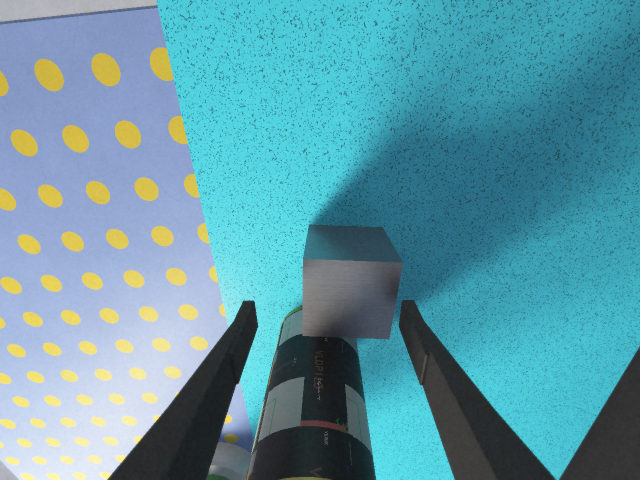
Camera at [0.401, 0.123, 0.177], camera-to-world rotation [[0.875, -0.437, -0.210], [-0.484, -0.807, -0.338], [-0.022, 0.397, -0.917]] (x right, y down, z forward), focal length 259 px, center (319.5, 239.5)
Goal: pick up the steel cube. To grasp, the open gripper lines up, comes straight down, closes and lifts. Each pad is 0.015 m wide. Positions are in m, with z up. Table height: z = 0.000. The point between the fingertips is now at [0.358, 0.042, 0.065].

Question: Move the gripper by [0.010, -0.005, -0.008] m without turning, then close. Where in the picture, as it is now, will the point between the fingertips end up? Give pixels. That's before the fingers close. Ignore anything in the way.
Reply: [347, 304]

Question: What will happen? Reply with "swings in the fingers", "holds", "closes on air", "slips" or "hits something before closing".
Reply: closes on air

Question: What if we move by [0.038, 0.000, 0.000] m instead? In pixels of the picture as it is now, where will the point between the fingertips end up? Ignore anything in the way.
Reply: [394, 285]

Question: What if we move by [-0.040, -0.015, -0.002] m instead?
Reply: [279, 354]

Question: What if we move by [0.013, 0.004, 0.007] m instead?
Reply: [347, 307]

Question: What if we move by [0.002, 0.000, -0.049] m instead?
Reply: [329, 267]
